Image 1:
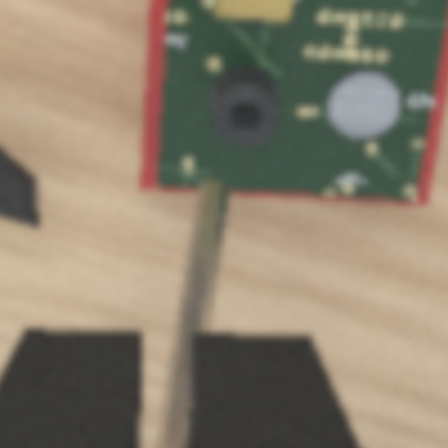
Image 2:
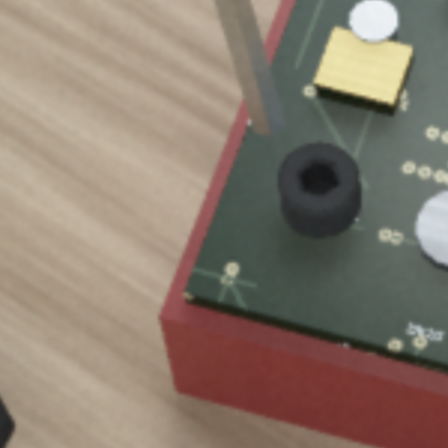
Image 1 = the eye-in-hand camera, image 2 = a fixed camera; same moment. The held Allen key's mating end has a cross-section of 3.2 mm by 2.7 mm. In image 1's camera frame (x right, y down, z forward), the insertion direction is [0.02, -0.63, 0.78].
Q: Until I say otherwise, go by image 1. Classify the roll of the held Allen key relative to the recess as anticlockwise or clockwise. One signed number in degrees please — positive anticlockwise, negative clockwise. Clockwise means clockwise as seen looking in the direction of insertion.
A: 2

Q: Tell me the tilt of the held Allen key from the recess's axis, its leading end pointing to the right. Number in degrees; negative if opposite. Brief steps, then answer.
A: Leading end at (214, 191)
30 mm back along its center line: (186, 370)
If it were straight, that would be at (217, 372)
The difference has a component of 30.7 px to the left
At about 11.79 px/mm, that's 30.7 / 11.79 = 2.6 mm
Its rear end leans asin(2.6 / 30) = 5° that way, so its leading end points to the right
Final answer: 5

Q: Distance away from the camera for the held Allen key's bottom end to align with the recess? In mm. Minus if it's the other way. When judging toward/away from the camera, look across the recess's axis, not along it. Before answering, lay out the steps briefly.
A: Image 1: leading end at (214, 191), recess at (245, 117)
Image 2: leading end at (268, 121), recess at (318, 177)
Let g be the gap along the axis, d the offset away from image 1's camera, and s the offset to the right in image 1
s ≈ -3.4 mm
In image 1 it looks 7.0 mm out along the axis: 0.47 g + 0.88 d + 0.02 s = 7.0
In image 2 it looks 5.1 mm out along the axis: 0.46 g - 0.85 d - 0.26 s = 5.1
Solving: g = 12.1 mm, d = 1.6 mm
Final answer: -1.6
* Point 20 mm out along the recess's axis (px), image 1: (249, 218)
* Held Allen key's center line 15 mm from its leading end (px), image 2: (240, 28)
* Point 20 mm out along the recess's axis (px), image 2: (307, 64)
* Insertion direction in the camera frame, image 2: [-0.02, 0.51, 0.86]
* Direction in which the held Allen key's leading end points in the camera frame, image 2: [0.06, 0.53, 0.85]
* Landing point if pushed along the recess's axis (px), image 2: (276, 187)
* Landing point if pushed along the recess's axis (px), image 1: (213, 132)
